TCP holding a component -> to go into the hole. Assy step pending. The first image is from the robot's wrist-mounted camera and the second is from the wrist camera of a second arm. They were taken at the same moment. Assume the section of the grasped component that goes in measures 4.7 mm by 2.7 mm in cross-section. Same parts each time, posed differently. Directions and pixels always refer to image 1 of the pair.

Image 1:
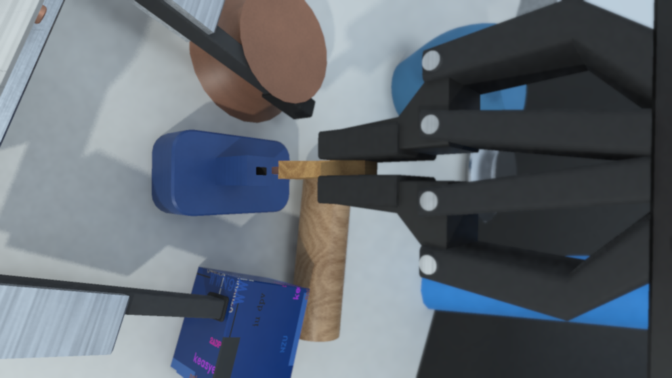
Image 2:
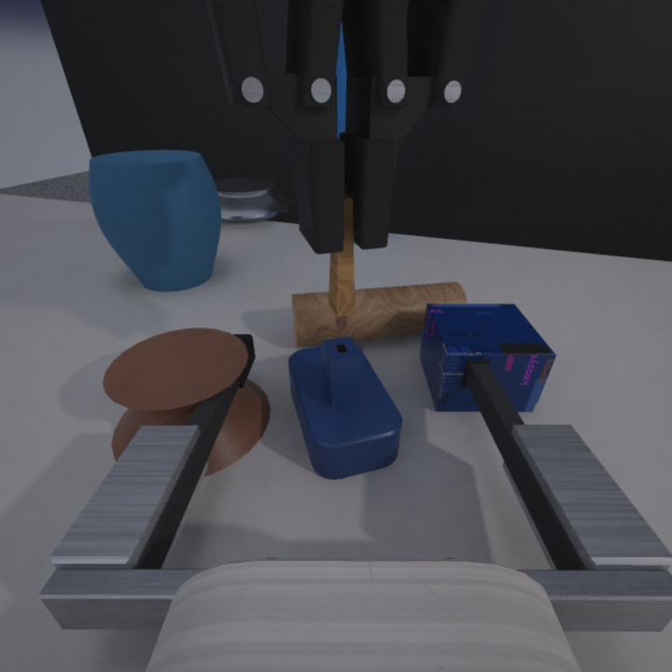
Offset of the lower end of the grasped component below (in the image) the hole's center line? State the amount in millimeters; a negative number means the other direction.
0.0

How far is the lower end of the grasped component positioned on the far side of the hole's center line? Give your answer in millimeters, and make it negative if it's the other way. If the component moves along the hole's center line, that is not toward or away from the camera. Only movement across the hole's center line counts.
0.0
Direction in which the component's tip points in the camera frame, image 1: [-0.76, -0.01, 0.65]

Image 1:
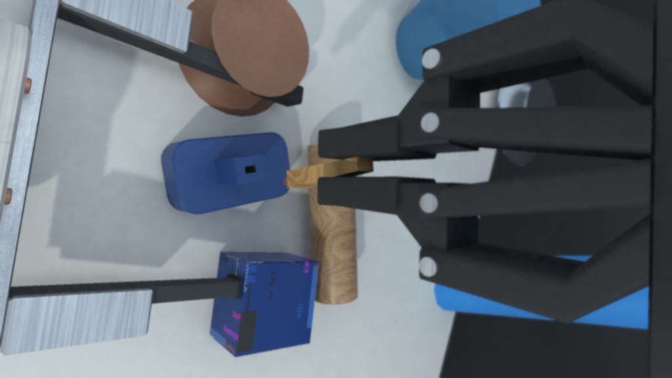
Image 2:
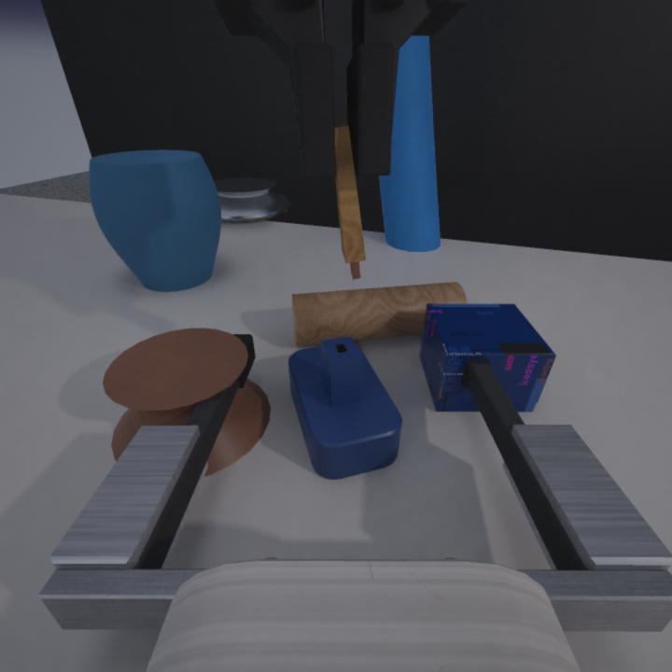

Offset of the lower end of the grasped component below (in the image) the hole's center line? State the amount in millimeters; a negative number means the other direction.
5.2

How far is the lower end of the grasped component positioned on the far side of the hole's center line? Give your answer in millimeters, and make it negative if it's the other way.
2.3
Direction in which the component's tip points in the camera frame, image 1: [-0.62, 0.10, 0.78]

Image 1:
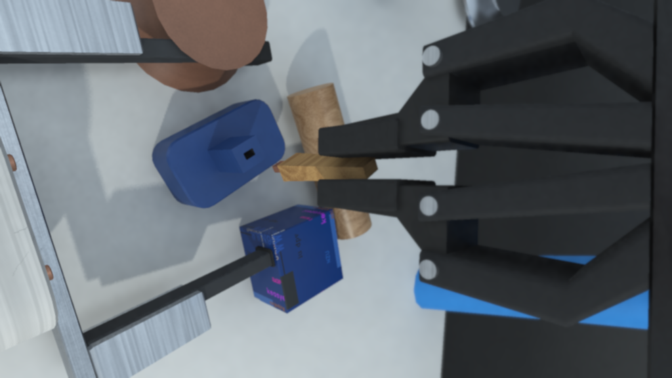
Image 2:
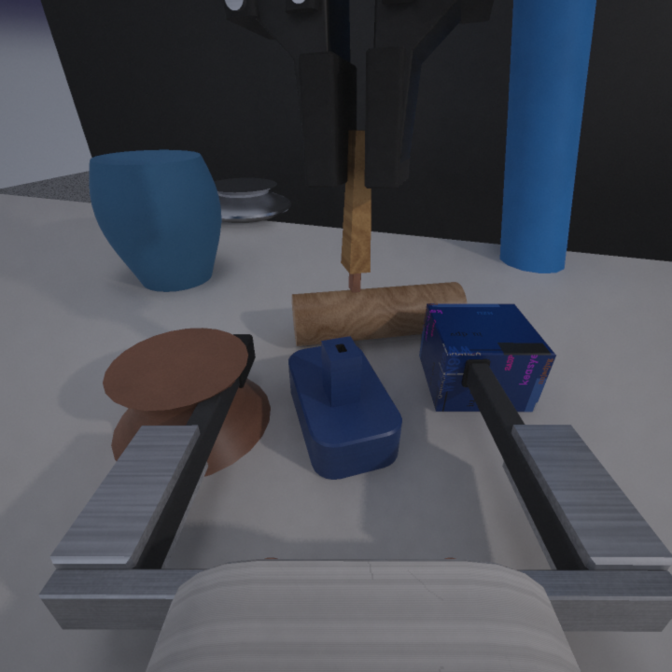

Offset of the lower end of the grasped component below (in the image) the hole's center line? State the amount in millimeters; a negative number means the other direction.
5.1

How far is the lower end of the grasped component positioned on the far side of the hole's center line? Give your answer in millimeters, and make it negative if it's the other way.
-4.1
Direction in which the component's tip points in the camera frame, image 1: [-0.74, -0.05, 0.67]
